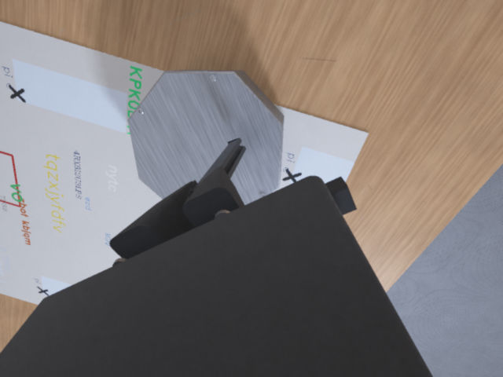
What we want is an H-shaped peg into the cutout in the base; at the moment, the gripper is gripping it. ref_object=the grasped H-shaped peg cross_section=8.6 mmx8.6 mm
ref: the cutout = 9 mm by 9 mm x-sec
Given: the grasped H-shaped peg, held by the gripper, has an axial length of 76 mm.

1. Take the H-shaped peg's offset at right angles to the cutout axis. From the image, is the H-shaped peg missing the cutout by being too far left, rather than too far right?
No
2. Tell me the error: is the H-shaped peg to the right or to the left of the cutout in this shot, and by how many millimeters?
To the right, 4 millimeters
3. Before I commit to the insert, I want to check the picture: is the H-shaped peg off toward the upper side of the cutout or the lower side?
It's off toward the upper side in the picture.
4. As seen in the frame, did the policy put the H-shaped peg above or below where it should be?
Above
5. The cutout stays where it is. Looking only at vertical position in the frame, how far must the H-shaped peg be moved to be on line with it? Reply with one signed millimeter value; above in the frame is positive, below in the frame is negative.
-3 mm
